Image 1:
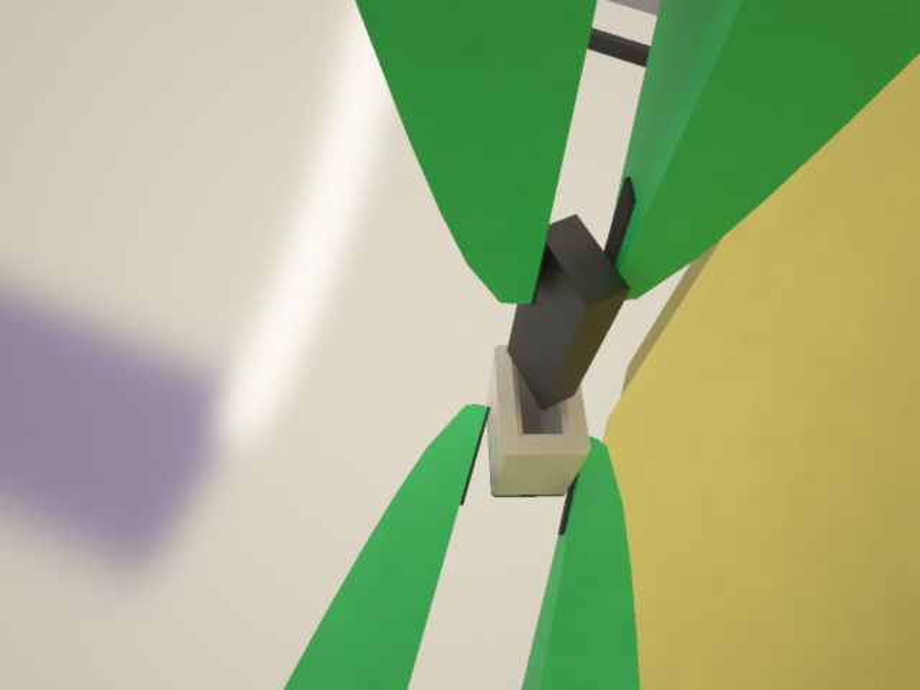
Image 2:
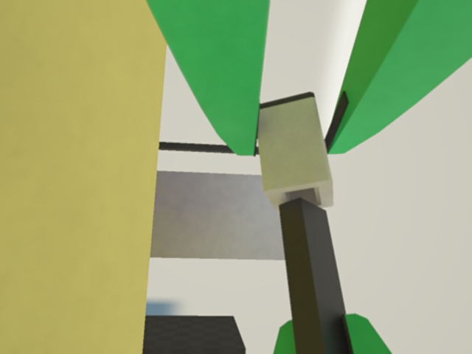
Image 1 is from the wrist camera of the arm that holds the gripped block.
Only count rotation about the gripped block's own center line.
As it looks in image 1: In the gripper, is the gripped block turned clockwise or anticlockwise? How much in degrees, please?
anticlockwise, 25 degrees
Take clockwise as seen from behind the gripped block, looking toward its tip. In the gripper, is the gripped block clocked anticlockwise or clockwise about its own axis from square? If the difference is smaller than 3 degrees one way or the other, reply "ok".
anticlockwise
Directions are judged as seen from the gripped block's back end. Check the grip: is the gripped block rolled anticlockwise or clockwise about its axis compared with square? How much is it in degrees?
anticlockwise, 25 degrees
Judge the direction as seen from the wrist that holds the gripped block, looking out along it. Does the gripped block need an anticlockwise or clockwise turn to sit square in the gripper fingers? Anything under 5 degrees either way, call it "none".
clockwise
